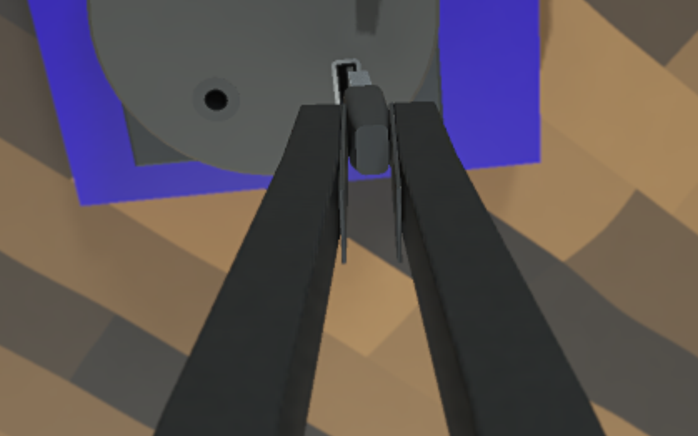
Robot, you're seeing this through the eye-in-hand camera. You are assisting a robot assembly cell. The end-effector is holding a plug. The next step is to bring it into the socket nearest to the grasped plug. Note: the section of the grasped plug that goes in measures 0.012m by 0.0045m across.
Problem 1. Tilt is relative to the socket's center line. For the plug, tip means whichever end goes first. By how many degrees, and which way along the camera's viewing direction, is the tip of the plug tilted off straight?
2° away from the camera
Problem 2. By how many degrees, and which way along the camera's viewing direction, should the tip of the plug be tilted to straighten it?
2° toward the camera
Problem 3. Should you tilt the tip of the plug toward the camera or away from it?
toward
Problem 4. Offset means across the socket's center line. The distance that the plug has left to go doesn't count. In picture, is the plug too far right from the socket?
Yes
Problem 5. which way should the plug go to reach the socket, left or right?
left
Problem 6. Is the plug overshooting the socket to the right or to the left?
right
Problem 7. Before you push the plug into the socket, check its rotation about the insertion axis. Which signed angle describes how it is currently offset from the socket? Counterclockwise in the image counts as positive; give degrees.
-4°
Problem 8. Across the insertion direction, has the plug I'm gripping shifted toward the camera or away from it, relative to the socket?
It has shifted toward the camera.
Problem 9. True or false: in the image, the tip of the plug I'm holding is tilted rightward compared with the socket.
False
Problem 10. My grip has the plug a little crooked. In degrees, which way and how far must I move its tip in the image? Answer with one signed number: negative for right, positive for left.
-4°
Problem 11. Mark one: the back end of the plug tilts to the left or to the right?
right
